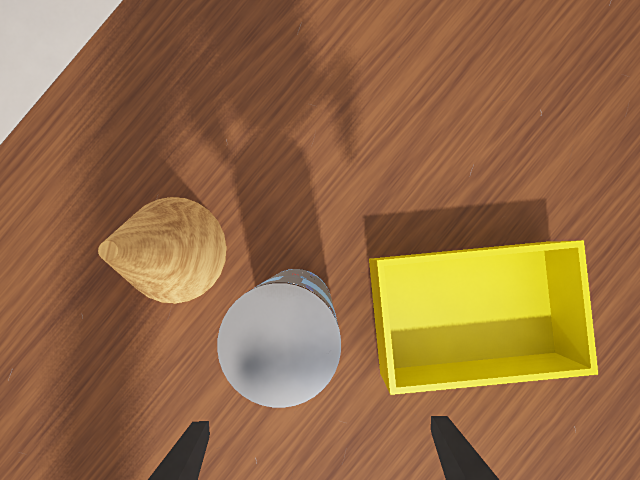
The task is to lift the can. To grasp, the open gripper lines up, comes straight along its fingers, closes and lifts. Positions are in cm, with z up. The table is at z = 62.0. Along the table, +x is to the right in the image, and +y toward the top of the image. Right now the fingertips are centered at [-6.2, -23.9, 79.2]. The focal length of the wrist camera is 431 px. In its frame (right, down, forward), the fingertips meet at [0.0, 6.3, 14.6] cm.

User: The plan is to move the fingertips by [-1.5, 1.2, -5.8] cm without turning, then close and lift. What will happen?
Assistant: It's held firmly, and lifts cleanly.
